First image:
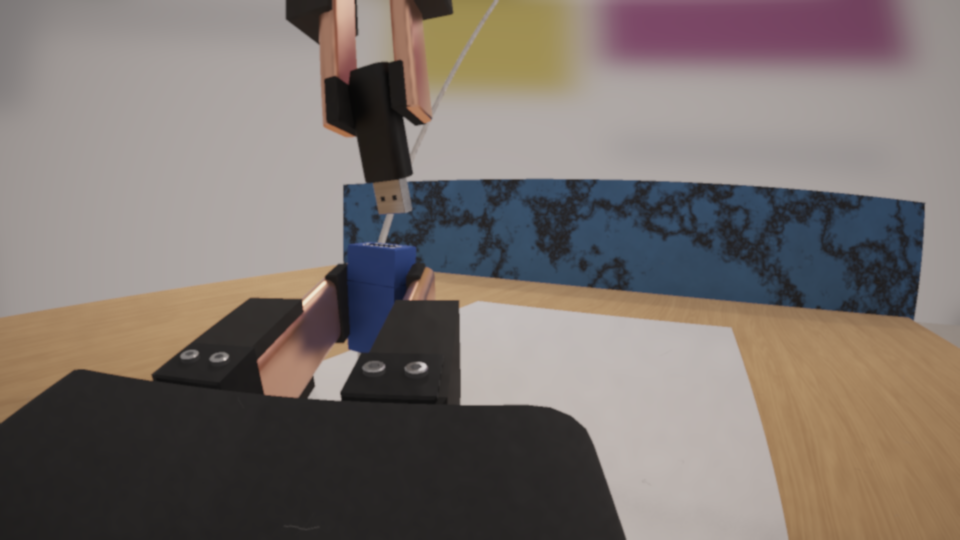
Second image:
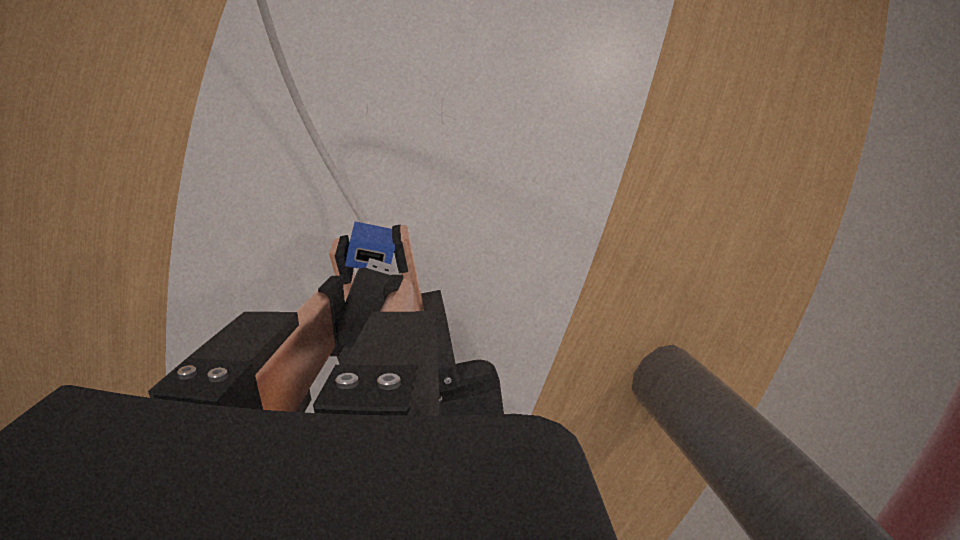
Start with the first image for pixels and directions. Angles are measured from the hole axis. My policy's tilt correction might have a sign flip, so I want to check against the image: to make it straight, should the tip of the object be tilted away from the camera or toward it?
The tip should be tilted toward the camera.
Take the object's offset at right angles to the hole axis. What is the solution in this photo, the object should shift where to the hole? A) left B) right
A
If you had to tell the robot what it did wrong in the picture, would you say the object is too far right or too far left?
I'd say it's too far right.
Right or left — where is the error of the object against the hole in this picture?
Right
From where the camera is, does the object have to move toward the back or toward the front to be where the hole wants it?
back
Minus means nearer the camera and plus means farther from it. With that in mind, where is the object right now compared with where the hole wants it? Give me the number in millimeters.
-3 mm
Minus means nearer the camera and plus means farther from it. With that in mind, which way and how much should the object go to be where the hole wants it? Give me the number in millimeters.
+3 mm
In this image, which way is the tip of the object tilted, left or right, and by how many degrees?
Right, 13.8 degrees
